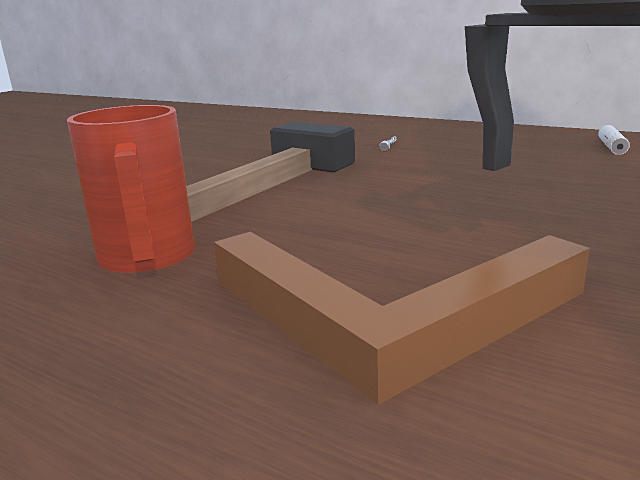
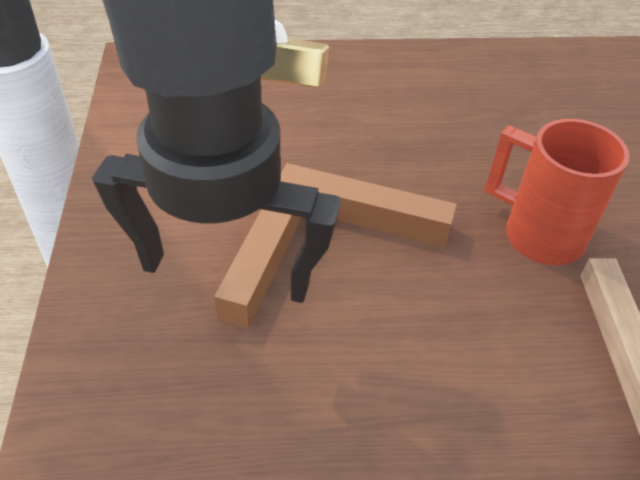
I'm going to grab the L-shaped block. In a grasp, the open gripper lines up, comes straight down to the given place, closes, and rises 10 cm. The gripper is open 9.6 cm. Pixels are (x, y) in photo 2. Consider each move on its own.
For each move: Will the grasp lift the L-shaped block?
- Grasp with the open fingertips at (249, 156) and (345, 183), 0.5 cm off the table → No.
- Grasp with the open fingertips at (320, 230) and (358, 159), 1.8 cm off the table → Yes.
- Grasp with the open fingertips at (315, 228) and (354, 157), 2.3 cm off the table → Yes.
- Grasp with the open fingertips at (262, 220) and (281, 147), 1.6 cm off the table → No.
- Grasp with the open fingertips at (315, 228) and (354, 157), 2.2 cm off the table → Yes.
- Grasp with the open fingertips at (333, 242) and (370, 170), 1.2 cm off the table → Yes.
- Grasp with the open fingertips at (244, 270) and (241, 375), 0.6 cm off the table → No.
